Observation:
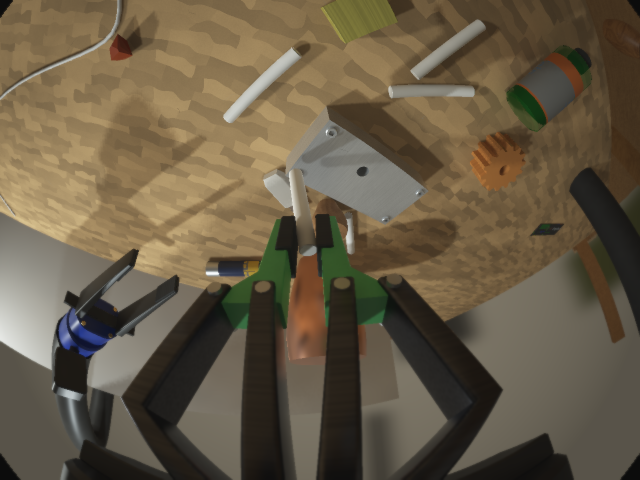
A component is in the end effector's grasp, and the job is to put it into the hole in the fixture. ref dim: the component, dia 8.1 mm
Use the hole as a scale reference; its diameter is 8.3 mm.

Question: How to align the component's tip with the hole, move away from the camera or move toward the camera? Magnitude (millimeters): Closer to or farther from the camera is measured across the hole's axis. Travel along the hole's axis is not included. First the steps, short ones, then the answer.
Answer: Tip at (295, 173), hole at (362, 171)
Gap along the axis ≈ 8.6 mm
Pushed straight in, it lands at (295, 165)
Its miss has a component of 16.2 px toward the camera
Scale that way ≈ 1.24 px/mm
Offset = 16.2 / 1.24 = 13.1 mm
=> Away, 13.1 mm
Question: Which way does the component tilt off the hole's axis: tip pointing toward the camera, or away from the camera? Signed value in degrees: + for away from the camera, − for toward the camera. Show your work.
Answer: If it were straight, the component would be seen about 38° from end-on
It's seen about 33° from end-on
Its tail end leans 38 - 33 = 5° toward the camera, so its tip points away from the camera
=> 5
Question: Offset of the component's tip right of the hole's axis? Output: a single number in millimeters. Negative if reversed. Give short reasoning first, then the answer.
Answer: Tip at (295, 173), hole at (362, 171)
Gap along the axis ≈ 8.6 mm
Pushed straight in, it lands at (295, 165)
Its miss has a component of 65.8 px left
Scale that way ≈ 1.58 px/mm
Offset = 65.8 / 1.58 = 41.6 mm
=> -41.6
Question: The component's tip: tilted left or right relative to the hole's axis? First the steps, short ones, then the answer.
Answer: Tip at (295, 173)
50 mm back along its center line: (305, 234)
If it were straight, that would be at (294, 242)
The difference has a component of 12.8 px right
At about 2.19 px/mm, that's 12.8 / 2.19 = 5.8 mm
Its tail end leans asin(5.8 / 50) = 7° that way, so its tip points left
=> Left
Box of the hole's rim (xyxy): [356, 166, 369, 176]
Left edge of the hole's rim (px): (356, 172)
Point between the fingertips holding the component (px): (306, 229)
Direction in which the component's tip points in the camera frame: [-0.17, -0.73, 0.66]
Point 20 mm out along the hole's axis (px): (369, 192)
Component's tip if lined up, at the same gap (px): (365, 180)
